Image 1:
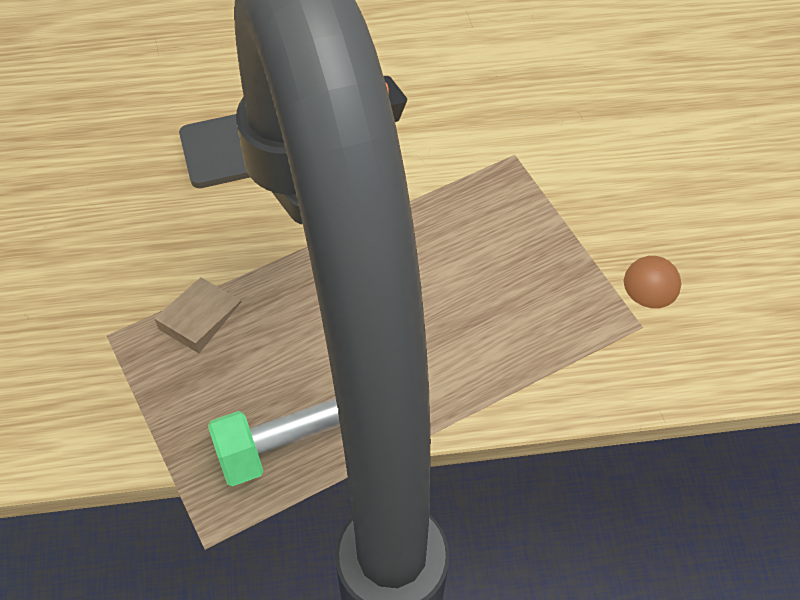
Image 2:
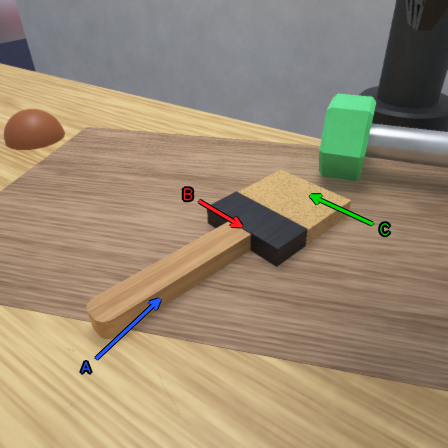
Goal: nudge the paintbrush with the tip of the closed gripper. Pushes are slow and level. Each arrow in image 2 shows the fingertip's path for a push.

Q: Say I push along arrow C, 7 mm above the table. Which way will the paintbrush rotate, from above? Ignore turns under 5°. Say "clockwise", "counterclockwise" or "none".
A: counterclockwise
